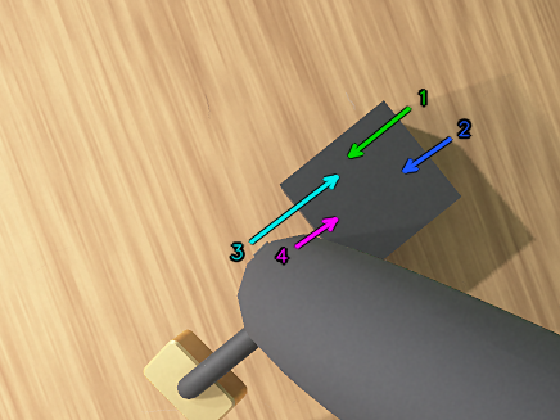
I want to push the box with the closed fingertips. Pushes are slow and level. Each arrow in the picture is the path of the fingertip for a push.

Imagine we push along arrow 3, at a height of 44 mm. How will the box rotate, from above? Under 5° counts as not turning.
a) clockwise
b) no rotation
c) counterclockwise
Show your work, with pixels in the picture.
The push goes from (251, 241) to (336, 177).
In the picture, it goes mostly right.
The center of mass is at (369, 194).
The push's line passes above the center of mass.
Pushing right, above the center of mass, turns it clockwise.
Answer: a
